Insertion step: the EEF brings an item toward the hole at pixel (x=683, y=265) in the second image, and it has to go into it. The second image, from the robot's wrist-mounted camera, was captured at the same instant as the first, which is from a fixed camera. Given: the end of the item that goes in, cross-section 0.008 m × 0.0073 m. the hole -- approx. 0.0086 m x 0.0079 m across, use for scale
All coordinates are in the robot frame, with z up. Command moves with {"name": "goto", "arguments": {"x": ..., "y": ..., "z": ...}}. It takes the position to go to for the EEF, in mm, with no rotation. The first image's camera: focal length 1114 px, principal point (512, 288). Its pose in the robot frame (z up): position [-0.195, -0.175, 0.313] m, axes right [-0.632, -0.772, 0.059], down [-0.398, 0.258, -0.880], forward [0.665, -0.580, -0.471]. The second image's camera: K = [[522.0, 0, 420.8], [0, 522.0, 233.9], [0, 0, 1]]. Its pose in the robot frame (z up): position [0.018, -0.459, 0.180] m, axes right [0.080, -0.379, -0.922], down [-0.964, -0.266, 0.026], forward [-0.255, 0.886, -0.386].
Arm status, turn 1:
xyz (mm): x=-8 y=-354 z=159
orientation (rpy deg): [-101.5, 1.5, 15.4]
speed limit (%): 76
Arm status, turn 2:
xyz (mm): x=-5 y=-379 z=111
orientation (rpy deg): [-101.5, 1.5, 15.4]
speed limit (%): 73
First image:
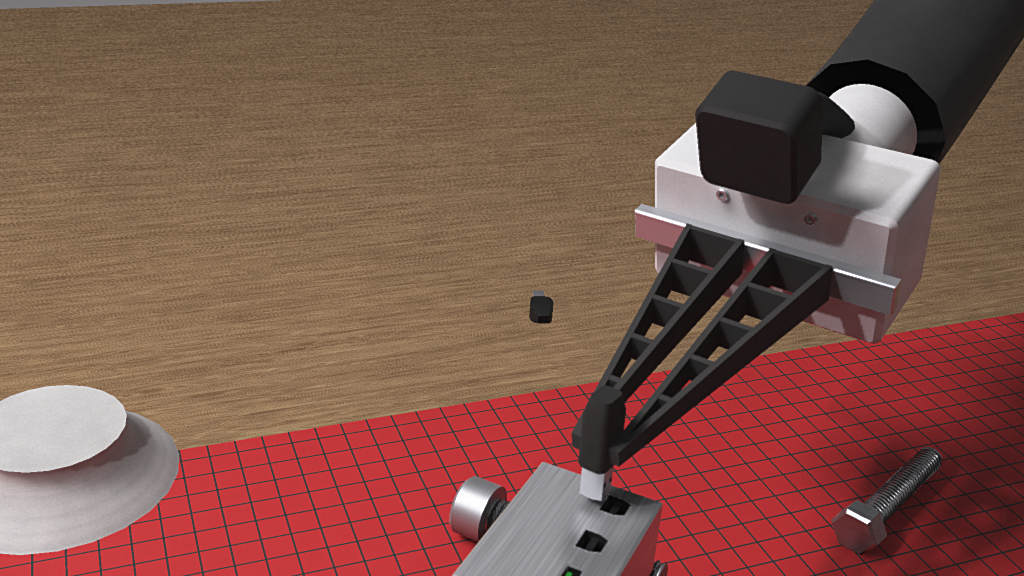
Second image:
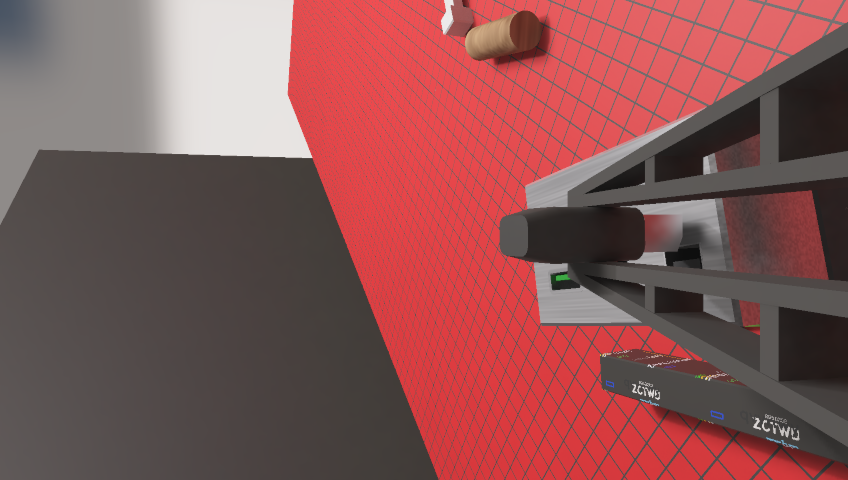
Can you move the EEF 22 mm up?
{"name": "goto", "arguments": {"x": -5, "y": -379, "z": 133}}
